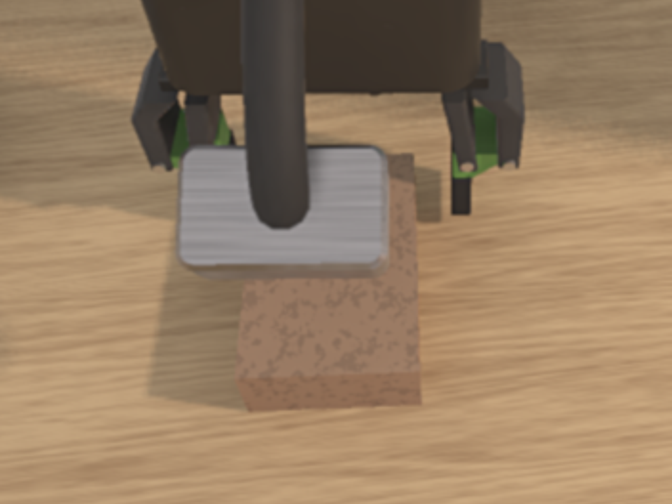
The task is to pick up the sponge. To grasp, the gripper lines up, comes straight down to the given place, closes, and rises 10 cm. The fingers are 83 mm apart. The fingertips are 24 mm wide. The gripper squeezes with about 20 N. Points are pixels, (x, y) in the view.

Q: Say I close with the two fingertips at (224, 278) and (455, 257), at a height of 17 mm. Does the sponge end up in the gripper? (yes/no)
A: yes
